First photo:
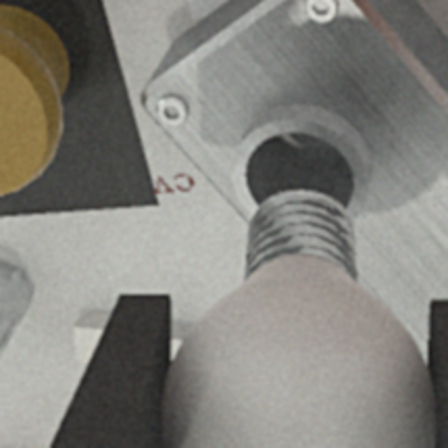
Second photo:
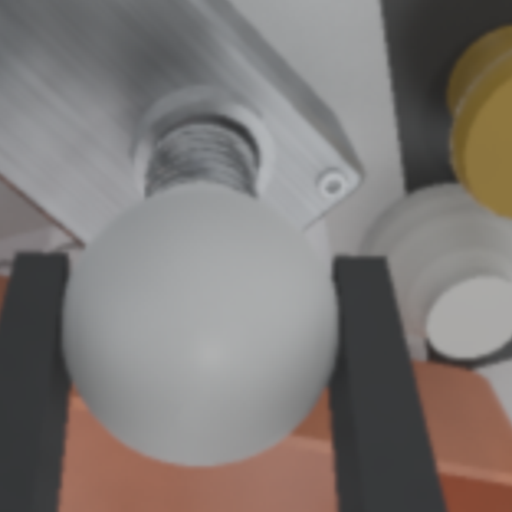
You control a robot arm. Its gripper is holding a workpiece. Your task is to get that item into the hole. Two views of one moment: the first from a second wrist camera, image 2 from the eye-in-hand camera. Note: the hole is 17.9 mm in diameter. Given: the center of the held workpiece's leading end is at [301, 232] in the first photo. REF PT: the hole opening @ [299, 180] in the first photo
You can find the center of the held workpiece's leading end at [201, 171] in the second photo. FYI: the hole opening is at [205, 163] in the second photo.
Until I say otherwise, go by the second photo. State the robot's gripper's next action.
Swing the workpiece's back end 9° to the right and 3° further from the camera, pivoting on its leading end. Shift the workpiece 1 mm to the right and 4 mm further from the camera. Then slide it straight in.
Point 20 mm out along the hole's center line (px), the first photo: [275, 257]
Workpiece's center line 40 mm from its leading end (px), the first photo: [298, 431]
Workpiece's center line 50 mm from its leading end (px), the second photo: [199, 391]
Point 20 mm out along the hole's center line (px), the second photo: [227, 233]
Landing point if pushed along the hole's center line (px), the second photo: [193, 143]
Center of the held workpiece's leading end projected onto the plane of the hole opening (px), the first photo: [310, 201]
